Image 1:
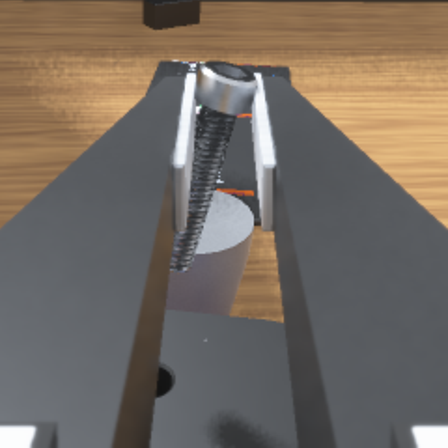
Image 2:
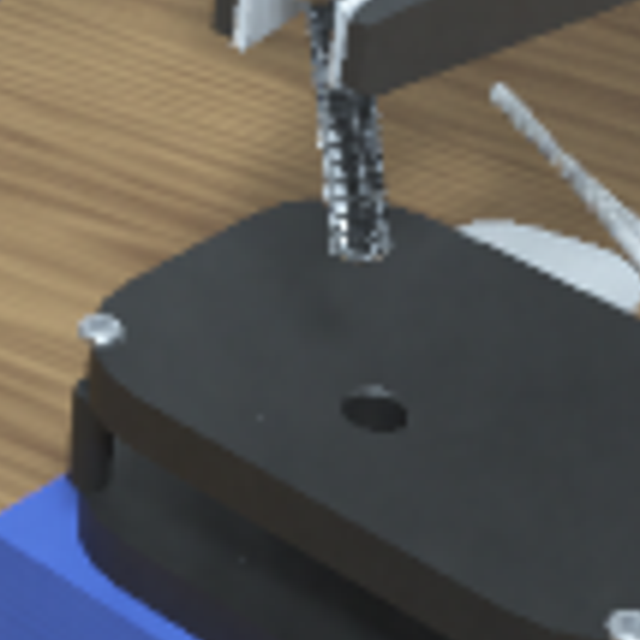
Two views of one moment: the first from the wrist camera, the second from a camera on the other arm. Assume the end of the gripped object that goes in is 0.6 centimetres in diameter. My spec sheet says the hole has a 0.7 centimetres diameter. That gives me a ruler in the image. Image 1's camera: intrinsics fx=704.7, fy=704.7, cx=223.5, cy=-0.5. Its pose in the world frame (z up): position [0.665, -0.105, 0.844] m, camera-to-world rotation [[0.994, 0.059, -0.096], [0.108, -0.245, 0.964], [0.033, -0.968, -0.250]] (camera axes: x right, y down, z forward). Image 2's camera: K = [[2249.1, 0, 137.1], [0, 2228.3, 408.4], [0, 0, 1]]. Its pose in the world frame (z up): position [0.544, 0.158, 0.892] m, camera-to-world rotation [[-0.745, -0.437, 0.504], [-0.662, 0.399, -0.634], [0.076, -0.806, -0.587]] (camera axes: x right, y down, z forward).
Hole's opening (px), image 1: (151, 379)
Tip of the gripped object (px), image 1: (173, 262)
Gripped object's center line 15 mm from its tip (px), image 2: (347, 114)
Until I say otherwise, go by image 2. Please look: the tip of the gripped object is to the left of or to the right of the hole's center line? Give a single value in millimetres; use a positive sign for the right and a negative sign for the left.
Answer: -4
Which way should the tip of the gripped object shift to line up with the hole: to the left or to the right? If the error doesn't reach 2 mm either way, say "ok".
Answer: Right
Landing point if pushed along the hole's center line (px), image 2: (336, 410)
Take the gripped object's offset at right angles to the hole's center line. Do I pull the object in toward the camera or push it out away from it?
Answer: Push it out away from the camera, 1 mm.
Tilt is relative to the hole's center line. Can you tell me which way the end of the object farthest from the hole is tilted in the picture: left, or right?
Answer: Left
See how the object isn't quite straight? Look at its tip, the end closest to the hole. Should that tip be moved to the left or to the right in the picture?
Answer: Left
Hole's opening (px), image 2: (376, 409)
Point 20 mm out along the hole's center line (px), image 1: (152, 273)
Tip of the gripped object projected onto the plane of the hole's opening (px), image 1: (172, 366)
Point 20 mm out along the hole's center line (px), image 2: (404, 251)
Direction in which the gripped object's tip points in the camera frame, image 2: [0.14, 0.86, 0.50]
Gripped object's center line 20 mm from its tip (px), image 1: (206, 150)
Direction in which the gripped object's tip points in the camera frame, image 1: [-0.27, 0.94, 0.20]
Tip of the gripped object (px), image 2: (362, 250)
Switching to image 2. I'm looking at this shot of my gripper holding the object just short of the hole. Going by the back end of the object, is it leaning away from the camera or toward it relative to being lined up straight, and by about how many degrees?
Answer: Away from the camera, 3.8°
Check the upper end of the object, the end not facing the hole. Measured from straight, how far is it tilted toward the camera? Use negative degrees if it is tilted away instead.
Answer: -3.8°
